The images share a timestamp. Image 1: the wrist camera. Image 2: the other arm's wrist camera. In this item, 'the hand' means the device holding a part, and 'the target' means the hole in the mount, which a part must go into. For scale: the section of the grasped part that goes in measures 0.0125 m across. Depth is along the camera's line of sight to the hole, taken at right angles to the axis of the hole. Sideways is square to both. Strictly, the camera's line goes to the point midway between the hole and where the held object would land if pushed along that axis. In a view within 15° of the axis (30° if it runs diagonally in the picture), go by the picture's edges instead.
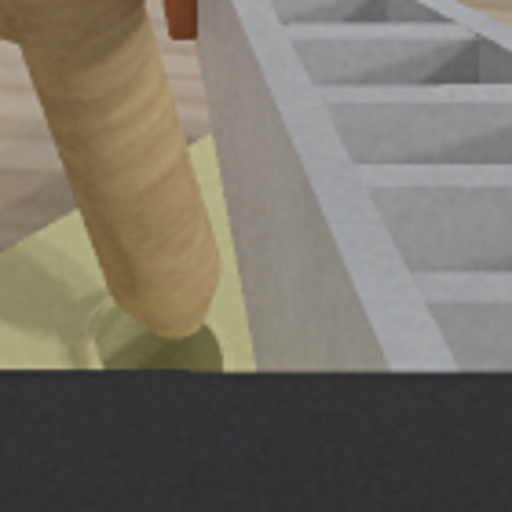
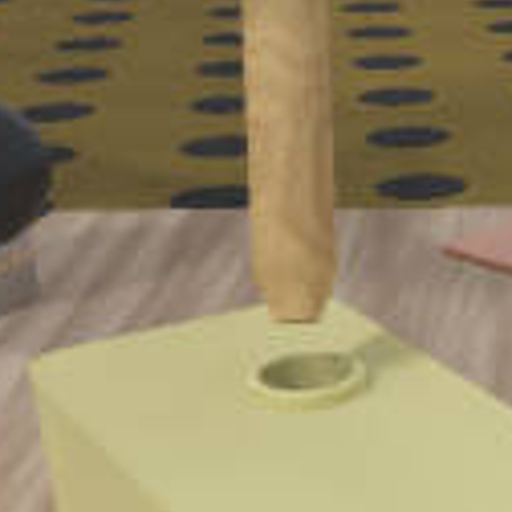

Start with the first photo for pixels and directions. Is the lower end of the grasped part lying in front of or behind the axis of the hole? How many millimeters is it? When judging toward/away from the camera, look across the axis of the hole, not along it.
0.6 mm in front

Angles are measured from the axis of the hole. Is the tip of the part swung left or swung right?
It's swung right.

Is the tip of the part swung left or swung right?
It's swung right.

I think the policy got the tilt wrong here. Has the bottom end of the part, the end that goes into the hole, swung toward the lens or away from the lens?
away

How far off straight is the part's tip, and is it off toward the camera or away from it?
13°, away from the camera
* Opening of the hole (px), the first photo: (159, 350)
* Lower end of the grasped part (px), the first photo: (176, 310)
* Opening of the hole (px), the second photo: (306, 371)
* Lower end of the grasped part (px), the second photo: (297, 321)
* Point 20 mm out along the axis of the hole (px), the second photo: (292, 243)
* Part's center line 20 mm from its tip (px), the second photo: (291, 185)
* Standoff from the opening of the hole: 7.9 mm
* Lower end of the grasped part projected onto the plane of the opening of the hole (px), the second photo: (302, 371)
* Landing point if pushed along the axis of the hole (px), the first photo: (159, 355)
